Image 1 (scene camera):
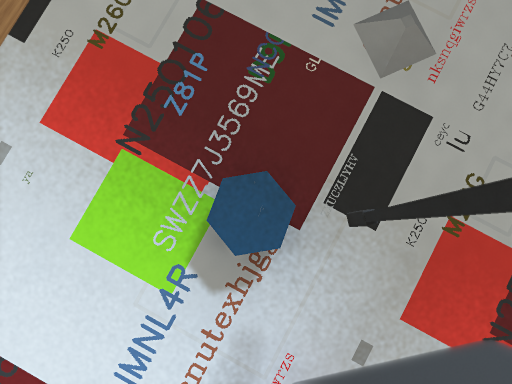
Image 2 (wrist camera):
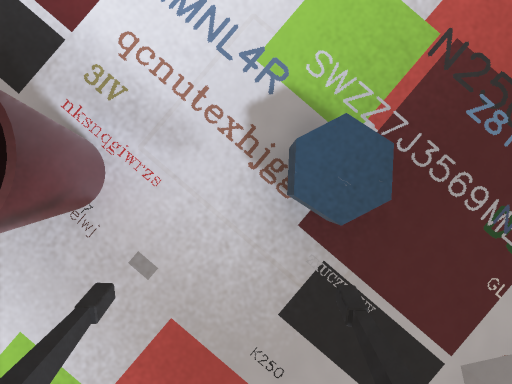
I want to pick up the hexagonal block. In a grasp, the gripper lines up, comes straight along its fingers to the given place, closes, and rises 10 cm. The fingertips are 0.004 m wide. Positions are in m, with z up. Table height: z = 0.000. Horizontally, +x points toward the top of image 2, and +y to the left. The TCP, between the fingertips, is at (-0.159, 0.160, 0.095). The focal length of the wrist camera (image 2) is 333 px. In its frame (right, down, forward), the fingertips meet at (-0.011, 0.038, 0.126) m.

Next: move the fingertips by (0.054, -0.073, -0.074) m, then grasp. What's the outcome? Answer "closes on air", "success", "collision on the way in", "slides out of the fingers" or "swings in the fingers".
success

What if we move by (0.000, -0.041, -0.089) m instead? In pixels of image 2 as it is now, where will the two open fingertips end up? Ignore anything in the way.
(236, 250) and (364, 251)

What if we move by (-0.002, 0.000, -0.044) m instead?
(151, 268) and (314, 270)

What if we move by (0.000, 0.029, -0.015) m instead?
(59, 280) and (257, 282)
